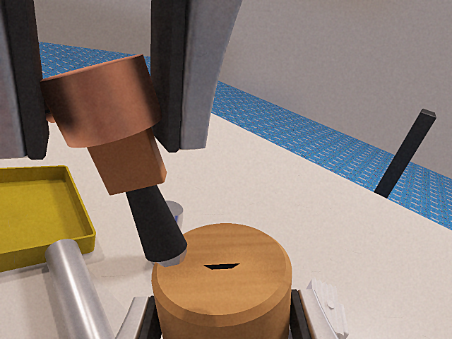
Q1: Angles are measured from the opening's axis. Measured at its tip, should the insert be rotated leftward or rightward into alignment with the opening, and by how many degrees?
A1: Leftward, 10°
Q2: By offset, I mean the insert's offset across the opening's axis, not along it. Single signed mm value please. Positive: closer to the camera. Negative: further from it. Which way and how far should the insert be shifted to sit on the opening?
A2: -9
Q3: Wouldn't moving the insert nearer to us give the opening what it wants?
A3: No
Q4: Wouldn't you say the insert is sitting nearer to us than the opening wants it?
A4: Yes
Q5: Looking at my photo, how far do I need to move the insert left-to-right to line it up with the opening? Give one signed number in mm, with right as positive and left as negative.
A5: +13 mm
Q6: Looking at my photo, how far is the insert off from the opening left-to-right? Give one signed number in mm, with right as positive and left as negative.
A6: -13 mm
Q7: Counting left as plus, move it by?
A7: -13 mm
